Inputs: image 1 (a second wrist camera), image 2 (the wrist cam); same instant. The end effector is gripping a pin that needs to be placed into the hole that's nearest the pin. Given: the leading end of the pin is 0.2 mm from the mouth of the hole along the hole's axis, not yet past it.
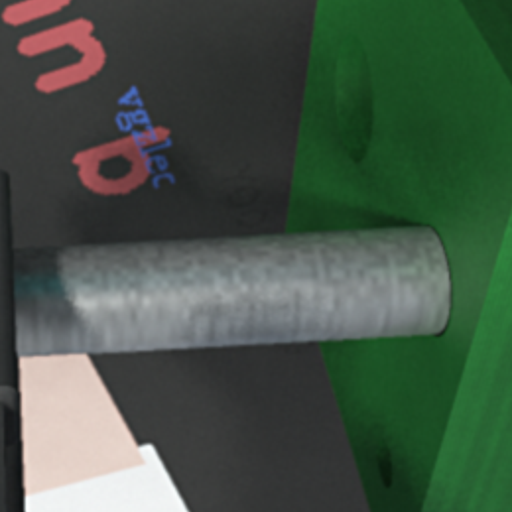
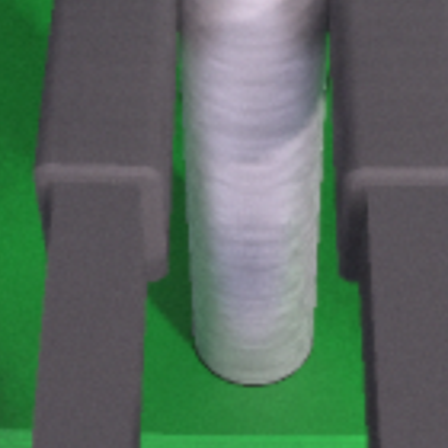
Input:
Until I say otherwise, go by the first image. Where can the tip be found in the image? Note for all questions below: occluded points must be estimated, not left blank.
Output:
(430, 279)
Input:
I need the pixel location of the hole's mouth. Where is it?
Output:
(431, 280)
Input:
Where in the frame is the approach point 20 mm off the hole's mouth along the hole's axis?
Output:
(269, 288)
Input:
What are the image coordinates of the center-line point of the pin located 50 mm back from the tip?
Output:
(23, 302)
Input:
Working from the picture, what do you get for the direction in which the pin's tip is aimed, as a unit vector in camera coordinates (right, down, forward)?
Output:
[1.00, -0.05, 0.03]
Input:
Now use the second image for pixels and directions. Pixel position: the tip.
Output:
(253, 333)
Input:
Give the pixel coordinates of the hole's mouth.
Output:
(252, 334)
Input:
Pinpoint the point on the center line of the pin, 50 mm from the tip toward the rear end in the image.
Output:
(253, 45)
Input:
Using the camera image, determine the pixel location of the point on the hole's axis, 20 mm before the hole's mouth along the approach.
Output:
(252, 235)
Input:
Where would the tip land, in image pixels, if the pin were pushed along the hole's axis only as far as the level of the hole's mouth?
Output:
(253, 334)
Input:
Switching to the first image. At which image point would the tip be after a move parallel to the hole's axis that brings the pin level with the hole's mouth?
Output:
(431, 279)
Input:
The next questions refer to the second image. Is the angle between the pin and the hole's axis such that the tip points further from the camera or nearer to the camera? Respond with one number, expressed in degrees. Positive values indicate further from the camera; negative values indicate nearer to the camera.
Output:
0
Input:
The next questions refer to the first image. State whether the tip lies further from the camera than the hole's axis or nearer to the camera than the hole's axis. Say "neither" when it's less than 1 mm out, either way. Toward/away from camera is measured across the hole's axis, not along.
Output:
neither
